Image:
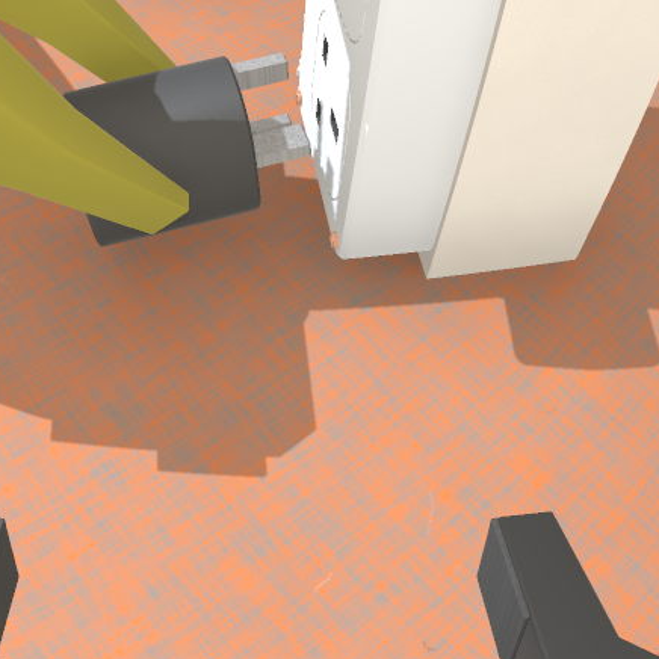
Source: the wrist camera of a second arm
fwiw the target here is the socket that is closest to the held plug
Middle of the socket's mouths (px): [328, 106]
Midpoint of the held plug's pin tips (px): [298, 119]
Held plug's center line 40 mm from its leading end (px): [150, 155]
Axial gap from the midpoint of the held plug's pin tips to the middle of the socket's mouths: 7.6 mm
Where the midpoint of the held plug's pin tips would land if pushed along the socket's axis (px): [326, 118]
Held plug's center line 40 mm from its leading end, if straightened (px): [146, 130]
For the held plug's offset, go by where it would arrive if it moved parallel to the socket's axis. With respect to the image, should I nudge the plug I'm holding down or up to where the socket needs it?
up
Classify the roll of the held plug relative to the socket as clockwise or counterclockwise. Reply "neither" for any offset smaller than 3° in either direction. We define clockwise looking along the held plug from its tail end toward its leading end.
neither
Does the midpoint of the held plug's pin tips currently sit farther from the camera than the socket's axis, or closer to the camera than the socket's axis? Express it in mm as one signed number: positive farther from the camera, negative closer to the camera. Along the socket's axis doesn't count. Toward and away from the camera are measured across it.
3.4
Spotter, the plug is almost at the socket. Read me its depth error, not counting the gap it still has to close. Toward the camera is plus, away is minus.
-3.4 mm
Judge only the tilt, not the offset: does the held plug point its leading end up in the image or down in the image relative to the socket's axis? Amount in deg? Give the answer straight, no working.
Up, 9.4°
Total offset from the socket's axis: 4.6 mm
